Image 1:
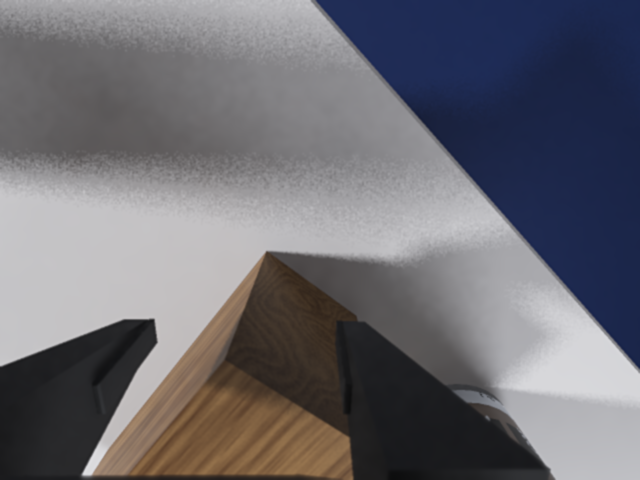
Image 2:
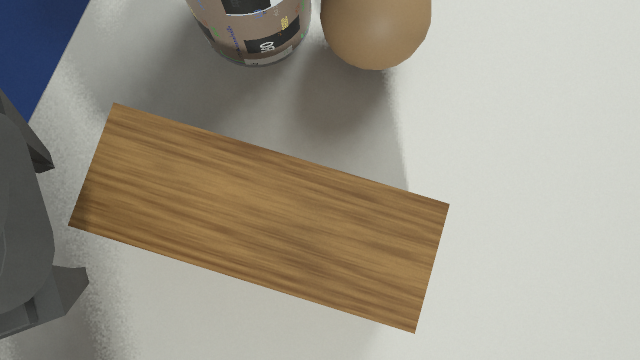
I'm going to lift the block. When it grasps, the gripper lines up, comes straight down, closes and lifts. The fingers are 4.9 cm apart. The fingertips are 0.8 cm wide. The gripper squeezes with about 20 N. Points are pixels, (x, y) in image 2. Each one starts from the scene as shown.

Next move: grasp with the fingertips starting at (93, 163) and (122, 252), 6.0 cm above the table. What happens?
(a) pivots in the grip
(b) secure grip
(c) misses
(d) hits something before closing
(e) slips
e

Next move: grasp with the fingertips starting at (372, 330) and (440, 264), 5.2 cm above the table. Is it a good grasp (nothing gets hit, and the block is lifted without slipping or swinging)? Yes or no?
No

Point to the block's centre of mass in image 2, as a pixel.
(268, 219)
